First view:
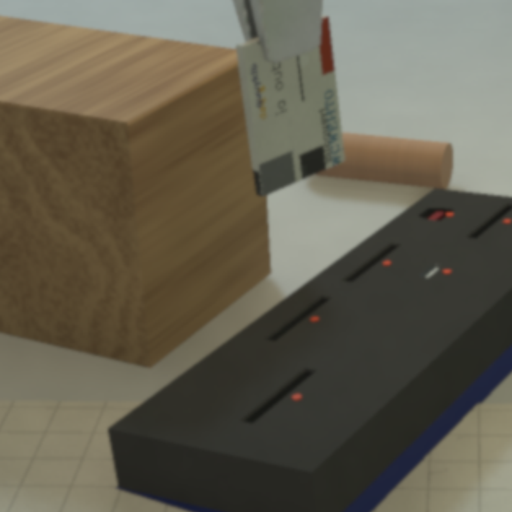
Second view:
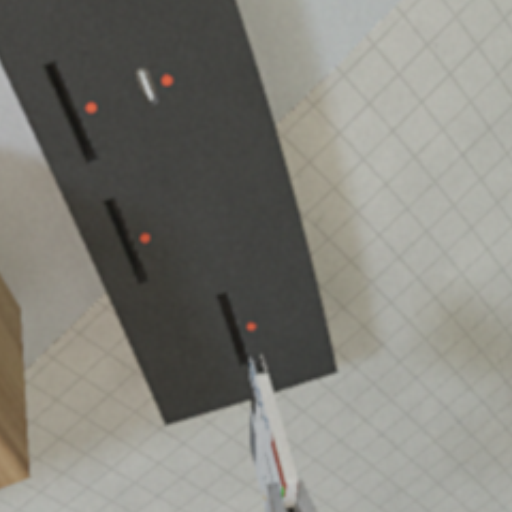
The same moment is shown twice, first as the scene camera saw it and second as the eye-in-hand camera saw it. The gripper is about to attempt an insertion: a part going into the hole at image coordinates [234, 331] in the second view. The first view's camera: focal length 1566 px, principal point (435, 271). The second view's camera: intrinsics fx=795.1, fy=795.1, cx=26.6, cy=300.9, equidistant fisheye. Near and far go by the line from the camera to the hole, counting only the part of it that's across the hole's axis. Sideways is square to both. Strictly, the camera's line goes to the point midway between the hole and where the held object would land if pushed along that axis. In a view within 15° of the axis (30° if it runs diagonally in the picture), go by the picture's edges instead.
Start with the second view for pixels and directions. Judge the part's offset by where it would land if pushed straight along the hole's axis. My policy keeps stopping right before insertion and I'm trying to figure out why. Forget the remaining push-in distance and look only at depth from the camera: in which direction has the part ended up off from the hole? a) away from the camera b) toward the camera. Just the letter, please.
b
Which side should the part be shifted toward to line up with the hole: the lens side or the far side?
the far side
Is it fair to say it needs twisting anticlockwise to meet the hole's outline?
Yes
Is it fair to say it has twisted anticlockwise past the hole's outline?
No
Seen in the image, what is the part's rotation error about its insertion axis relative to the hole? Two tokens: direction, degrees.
clockwise 14
